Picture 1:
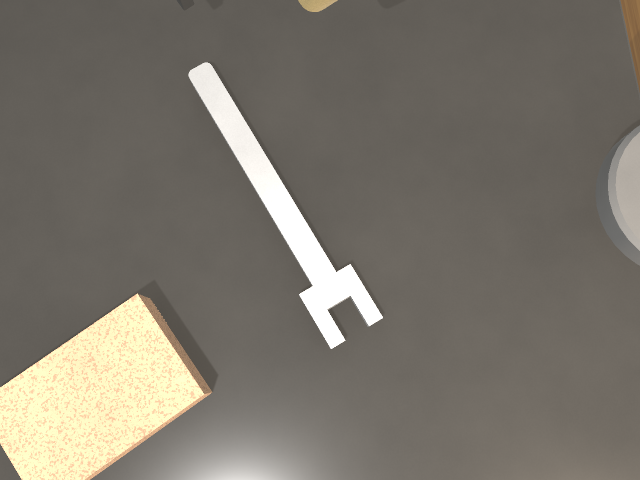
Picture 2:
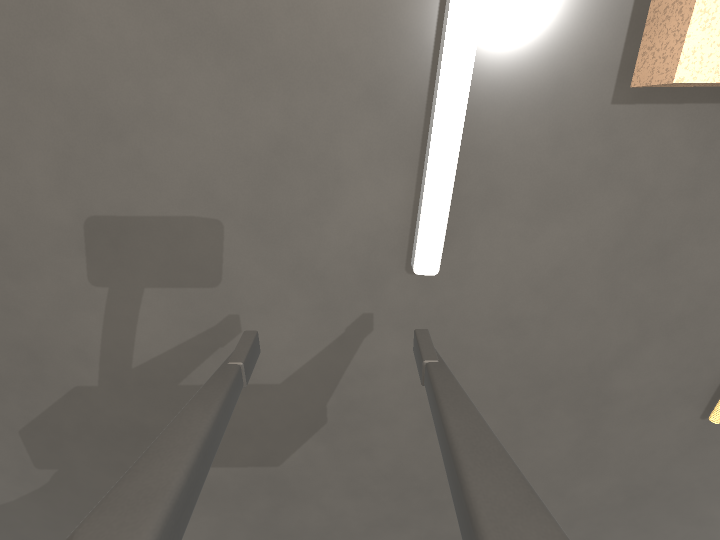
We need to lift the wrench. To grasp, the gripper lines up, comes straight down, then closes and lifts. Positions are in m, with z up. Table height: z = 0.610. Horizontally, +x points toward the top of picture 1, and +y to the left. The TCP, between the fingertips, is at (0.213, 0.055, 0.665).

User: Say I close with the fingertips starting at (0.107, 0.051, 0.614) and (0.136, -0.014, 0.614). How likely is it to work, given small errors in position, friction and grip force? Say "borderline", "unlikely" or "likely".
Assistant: unlikely
